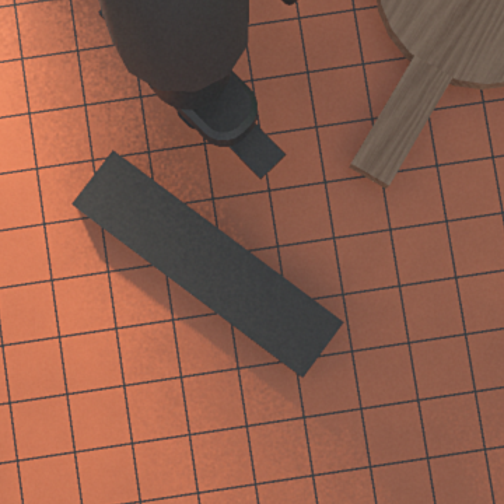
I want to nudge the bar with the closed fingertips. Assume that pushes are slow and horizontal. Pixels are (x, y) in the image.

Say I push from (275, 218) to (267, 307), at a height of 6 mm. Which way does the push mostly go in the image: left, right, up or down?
down

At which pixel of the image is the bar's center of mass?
(207, 264)

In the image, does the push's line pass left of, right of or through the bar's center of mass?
Right of it

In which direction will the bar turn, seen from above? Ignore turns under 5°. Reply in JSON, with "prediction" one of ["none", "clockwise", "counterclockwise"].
{"prediction": "clockwise"}
